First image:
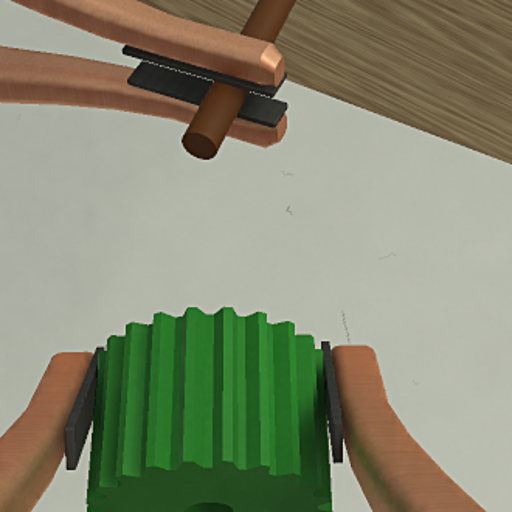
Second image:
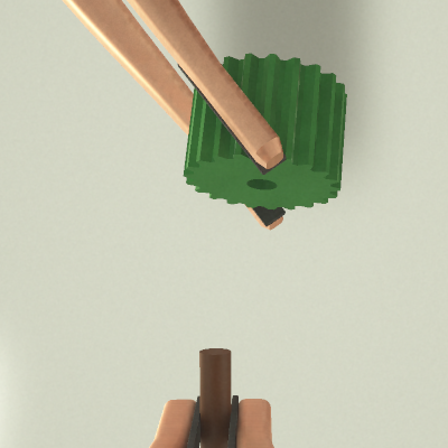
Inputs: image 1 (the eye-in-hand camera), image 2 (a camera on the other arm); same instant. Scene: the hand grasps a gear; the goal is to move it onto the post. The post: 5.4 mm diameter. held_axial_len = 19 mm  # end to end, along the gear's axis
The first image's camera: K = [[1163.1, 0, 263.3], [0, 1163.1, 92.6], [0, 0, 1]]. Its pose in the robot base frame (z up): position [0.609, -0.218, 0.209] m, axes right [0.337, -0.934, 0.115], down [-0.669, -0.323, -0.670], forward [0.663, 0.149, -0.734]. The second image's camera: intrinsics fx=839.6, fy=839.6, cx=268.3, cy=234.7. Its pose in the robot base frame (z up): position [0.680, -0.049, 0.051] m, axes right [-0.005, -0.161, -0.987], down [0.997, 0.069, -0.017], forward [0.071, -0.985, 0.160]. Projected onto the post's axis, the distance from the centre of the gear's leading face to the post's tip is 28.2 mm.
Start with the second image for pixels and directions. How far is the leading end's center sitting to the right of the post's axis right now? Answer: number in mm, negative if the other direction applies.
+8.3
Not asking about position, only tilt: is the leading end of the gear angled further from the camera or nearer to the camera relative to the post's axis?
nearer
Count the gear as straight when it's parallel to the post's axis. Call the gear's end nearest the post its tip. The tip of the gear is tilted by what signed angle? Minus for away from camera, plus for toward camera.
+20°
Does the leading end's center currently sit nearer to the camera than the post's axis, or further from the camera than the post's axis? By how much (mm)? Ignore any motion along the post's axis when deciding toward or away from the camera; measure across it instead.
further, 12.2 mm
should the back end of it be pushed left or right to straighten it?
left
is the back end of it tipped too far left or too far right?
right
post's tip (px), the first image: (199, 146)
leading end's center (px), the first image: (211, 364)
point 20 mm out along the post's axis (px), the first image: (141, 253)
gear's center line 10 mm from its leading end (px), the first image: (210, 439)
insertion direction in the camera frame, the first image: [0.34, -0.66, 0.67]
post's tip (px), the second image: (215, 351)
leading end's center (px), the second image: (261, 184)
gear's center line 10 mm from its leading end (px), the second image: (266, 134)
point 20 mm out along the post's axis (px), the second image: (214, 234)
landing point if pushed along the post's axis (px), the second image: (262, 337)
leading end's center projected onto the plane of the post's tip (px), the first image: (283, 203)
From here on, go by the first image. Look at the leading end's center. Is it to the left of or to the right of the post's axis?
right
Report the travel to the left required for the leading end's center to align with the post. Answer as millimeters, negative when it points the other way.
+14.4
